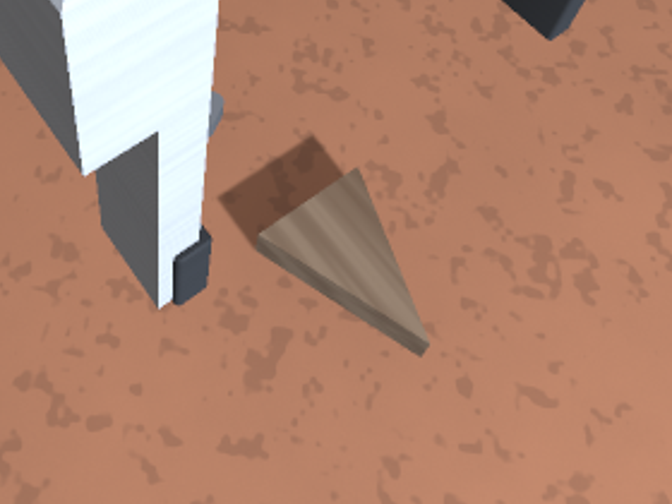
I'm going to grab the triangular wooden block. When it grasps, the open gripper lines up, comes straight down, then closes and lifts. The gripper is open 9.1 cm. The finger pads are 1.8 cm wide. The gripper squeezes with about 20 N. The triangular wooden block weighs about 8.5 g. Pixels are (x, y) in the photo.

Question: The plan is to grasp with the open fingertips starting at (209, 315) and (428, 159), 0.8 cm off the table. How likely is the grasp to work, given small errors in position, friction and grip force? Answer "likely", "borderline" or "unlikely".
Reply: likely
